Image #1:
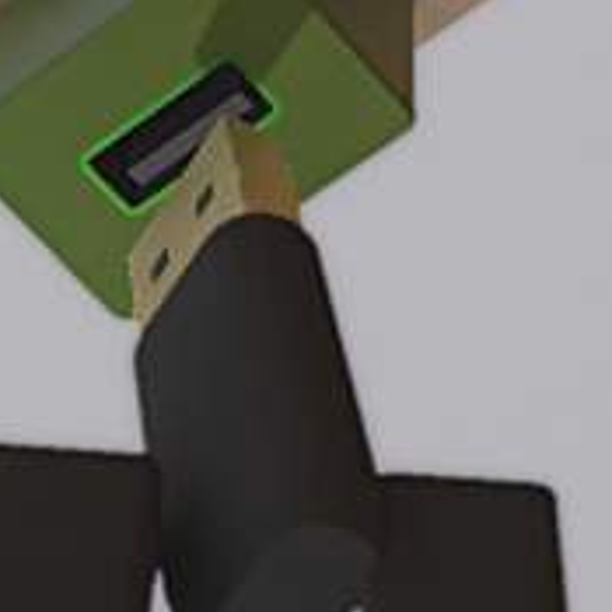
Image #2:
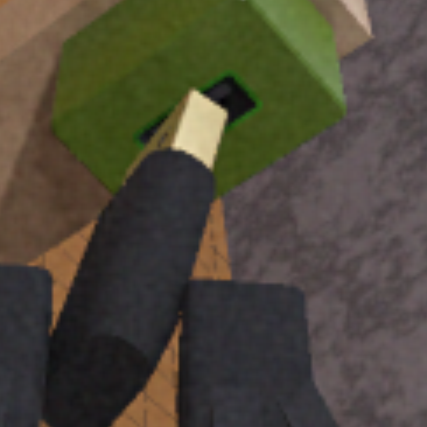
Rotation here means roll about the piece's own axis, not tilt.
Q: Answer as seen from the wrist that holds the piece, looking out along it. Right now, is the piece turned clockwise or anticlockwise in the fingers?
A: clockwise

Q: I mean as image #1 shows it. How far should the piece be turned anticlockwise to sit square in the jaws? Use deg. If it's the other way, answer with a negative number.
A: 28.7
